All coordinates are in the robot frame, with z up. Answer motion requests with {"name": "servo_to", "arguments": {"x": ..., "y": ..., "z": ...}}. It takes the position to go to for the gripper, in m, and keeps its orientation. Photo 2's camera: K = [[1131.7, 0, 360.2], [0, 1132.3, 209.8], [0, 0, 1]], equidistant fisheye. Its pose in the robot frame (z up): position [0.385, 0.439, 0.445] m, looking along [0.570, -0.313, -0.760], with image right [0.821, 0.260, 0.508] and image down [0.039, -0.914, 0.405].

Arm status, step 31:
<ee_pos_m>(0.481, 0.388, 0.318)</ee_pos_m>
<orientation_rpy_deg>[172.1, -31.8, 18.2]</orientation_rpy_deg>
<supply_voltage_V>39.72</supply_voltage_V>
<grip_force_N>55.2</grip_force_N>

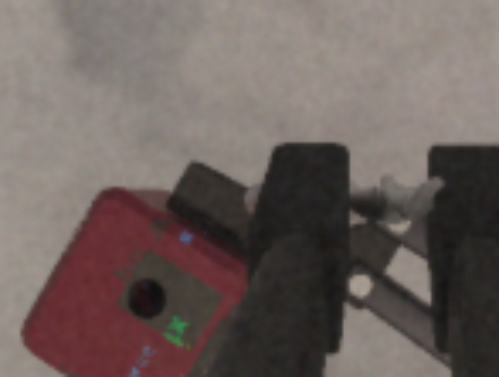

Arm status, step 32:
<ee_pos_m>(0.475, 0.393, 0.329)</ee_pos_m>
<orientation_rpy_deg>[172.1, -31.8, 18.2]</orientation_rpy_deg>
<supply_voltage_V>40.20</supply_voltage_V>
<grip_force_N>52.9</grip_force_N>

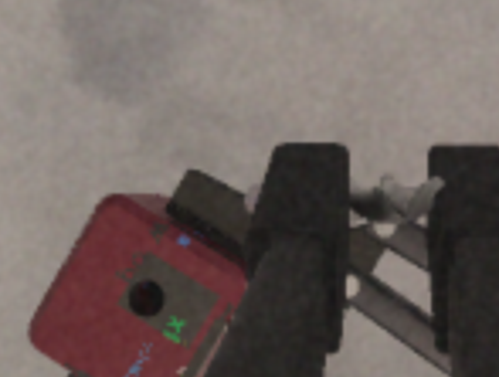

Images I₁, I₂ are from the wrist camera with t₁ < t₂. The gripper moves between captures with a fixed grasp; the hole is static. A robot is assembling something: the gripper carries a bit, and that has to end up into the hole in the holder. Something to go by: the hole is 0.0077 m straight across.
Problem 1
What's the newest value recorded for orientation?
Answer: [172.1, -31.8, 18.2]

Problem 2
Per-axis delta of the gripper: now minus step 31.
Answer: (-0.006, 0.005, 0.011)

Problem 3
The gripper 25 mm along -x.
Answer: {"name": "servo_to", "arguments": {"x": 0.450, "y": 0.393, "z": 0.329}}
